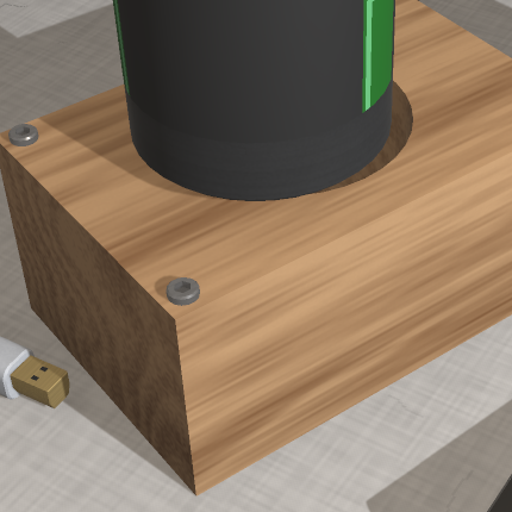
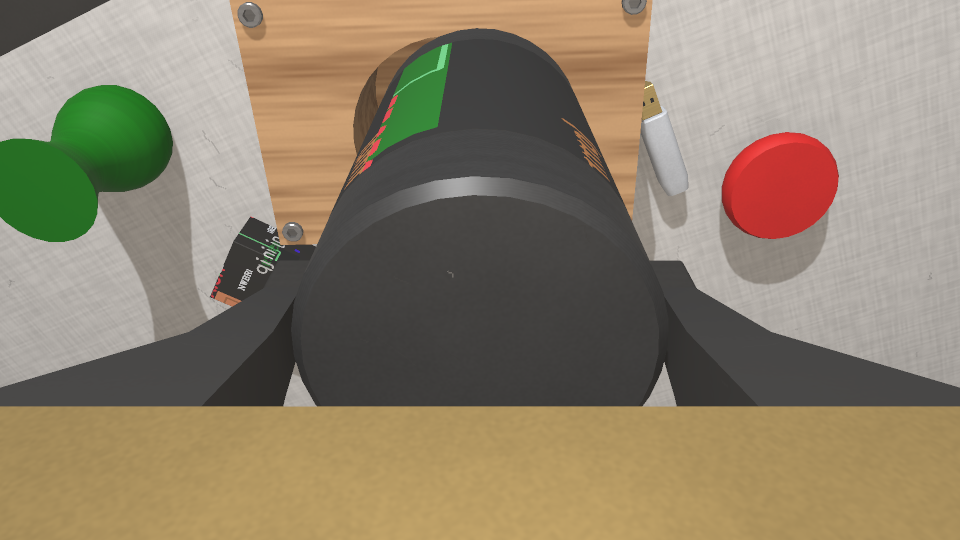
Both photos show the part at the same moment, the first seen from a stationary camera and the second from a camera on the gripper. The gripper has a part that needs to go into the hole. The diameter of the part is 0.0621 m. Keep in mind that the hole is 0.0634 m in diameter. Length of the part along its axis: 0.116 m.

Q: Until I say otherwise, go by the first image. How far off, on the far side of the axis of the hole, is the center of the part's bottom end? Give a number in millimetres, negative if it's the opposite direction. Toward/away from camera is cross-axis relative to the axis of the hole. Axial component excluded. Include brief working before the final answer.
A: The first image: leading end at (261, 126), hole at (284, 116)
The second image: leading end at (479, 130), hole at (452, 138)
Let g be the gap along the axis, d the offset away from the first image's camera, and s the offset to the right in the first image
s ≈ -5.6 mm
In the first image it looks -2.0 mm out along the axis: 0.82 g + 0.57 d + 0.01 s = -2.0
In the second image it looks -3.5 mm out along the axis: 0.33 g + 0.85 d - 0.4 s = -3.5
Solving: g = 3.2 mm, d = -8.0 mm
Answer: -8.0
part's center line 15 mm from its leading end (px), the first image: (258, 72)
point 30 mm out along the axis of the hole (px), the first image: (280, 8)
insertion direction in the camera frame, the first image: [0.01, 0.74, 0.67]
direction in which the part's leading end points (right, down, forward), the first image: [0.01, 0.74, 0.67]
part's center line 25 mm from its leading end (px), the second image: (479, 159)
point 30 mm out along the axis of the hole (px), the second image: (448, 173)
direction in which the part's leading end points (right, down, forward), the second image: [0.00, -0.50, 0.86]
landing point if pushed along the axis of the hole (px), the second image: (479, 127)
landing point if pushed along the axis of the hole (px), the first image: (262, 136)
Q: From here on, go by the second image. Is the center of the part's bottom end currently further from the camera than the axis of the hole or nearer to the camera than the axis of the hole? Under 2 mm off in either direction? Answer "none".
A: nearer
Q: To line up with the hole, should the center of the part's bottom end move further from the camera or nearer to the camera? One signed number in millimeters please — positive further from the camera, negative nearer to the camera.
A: 4.2
